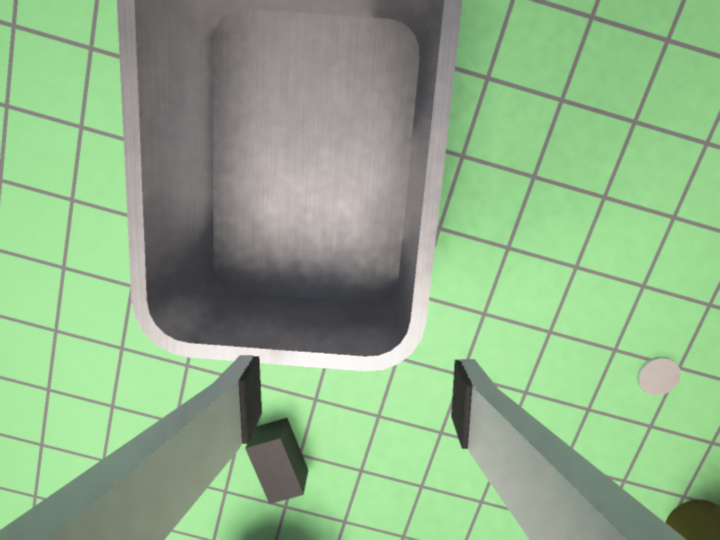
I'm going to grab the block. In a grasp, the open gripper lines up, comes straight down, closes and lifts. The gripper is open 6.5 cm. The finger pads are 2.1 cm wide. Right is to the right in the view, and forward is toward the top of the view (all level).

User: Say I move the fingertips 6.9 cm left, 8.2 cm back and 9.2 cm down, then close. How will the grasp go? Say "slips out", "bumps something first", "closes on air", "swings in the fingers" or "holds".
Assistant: holds

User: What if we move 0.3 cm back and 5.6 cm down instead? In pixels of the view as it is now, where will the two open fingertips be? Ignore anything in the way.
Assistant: (291, 334) and (429, 336)

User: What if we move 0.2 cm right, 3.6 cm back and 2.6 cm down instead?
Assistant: (286, 432) and (441, 436)
